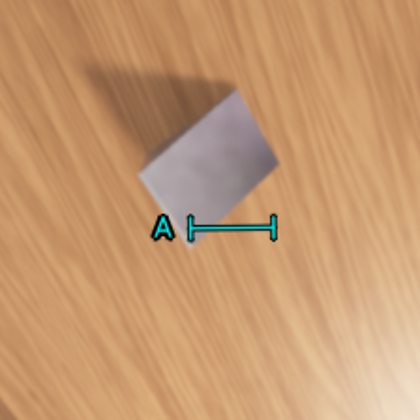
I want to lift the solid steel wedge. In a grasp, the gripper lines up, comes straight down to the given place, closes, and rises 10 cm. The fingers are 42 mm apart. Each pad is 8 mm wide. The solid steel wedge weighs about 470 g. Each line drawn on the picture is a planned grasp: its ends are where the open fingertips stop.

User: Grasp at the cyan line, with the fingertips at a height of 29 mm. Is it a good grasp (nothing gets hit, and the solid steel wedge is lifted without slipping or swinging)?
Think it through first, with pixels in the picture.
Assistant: Open fingertips: [190, 228] and [273, 227]
Way in: a finger hits the solid steel wedge at [187, 244].
Answer: No.
